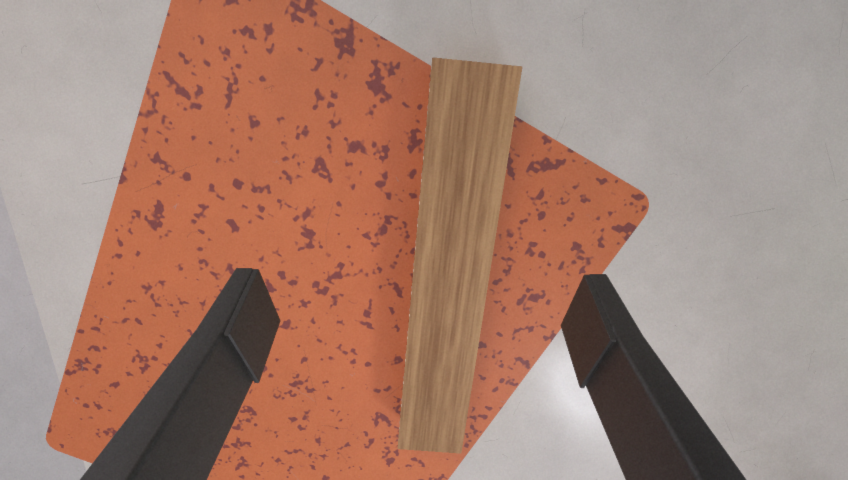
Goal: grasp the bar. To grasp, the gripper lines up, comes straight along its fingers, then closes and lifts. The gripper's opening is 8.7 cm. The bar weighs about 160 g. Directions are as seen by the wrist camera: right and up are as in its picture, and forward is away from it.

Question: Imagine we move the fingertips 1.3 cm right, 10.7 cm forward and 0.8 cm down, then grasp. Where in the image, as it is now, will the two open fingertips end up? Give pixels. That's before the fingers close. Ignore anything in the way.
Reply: (370, 281) and (520, 284)

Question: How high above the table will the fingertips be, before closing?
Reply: 2.1 cm

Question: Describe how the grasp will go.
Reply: It's held firmly, and lifts cleanly.

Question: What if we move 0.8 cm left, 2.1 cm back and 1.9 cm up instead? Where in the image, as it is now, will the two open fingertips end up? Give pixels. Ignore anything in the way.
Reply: (201, 227) and (571, 233)

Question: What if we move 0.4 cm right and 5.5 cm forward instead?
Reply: (331, 277) and (529, 281)
